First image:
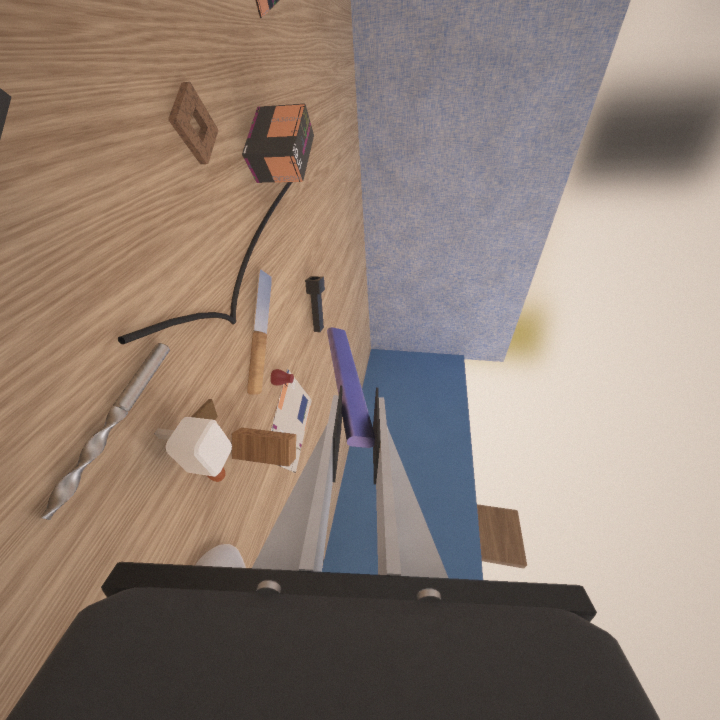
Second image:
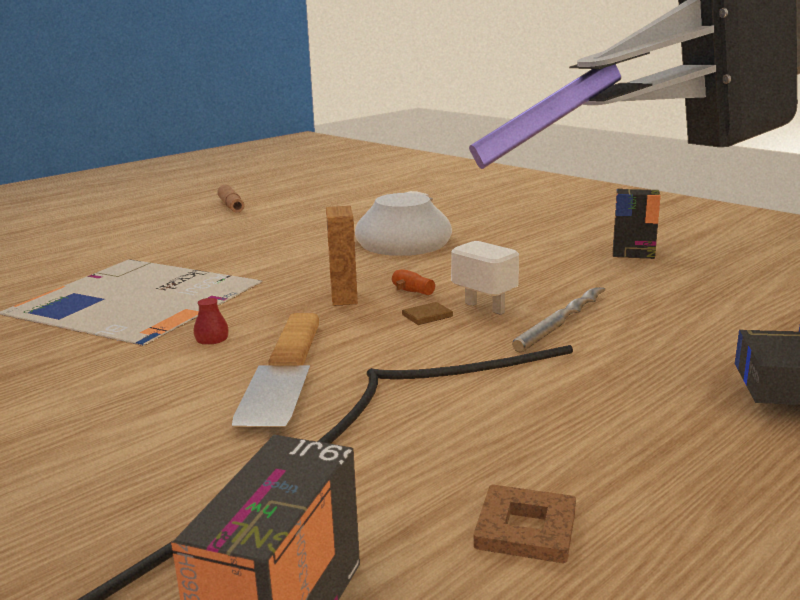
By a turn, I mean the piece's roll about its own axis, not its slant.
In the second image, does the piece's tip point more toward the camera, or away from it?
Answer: Toward

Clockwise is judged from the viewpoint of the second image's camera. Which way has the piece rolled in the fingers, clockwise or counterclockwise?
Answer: Counterclockwise
